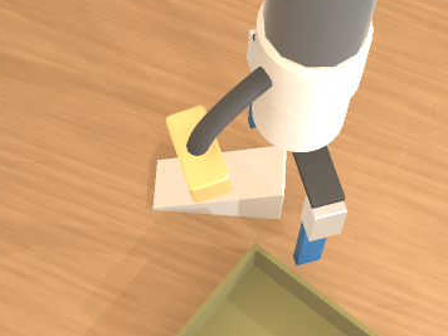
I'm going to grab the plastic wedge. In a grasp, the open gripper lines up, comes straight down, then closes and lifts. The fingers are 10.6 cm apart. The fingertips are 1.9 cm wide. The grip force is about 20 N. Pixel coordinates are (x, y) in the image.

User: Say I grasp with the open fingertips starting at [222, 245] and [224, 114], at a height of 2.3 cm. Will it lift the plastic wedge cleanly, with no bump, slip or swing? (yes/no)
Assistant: yes
